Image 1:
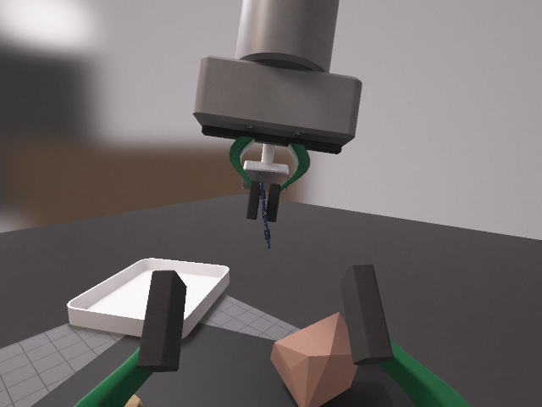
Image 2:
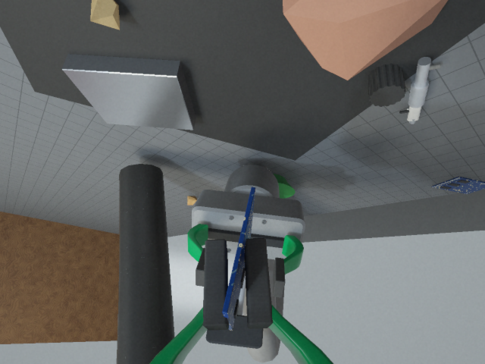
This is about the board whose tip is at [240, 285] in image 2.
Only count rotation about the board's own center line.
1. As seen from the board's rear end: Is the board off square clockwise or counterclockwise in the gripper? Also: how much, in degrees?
clockwise, 15°
